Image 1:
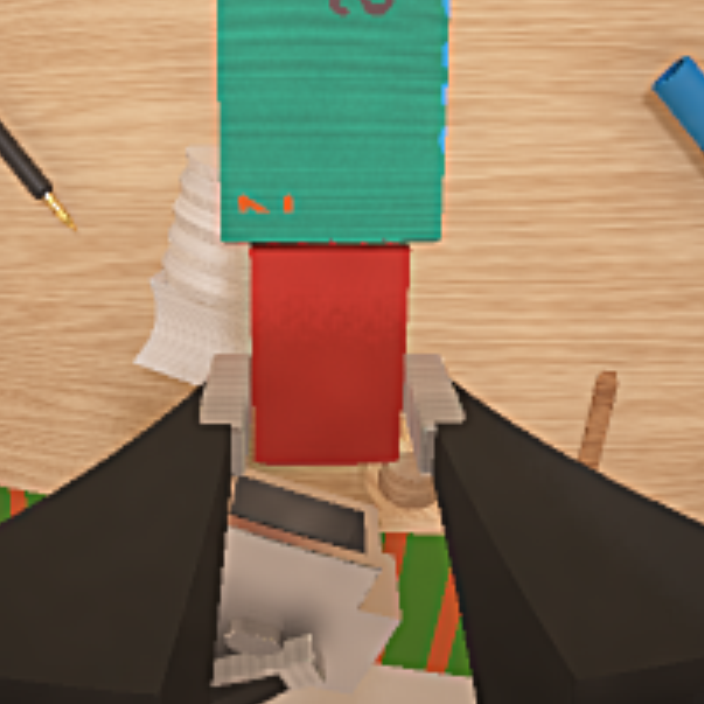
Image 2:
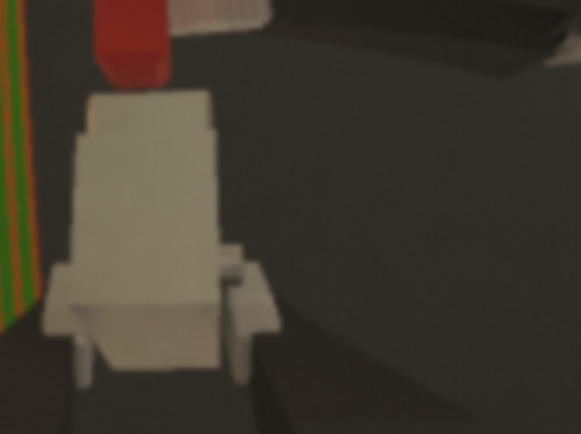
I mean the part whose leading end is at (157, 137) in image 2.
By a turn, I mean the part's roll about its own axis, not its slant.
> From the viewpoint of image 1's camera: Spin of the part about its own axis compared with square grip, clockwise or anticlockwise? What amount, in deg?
6° clockwise

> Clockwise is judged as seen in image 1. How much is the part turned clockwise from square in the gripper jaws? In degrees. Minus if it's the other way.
6

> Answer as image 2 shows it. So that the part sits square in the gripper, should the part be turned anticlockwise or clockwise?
Clockwise

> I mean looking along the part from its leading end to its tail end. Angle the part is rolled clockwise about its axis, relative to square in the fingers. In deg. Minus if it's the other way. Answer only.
6
